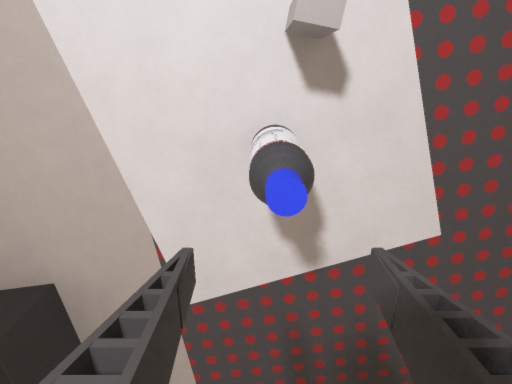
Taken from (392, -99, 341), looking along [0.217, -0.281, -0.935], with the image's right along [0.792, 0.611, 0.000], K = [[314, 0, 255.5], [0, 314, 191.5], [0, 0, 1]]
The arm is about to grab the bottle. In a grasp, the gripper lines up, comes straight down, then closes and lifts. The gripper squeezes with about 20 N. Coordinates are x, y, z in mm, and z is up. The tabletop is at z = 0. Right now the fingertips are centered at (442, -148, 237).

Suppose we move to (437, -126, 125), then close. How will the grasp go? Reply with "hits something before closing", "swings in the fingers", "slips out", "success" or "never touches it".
never touches it

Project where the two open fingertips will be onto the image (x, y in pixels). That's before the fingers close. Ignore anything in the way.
(235, 148) and (331, 148)
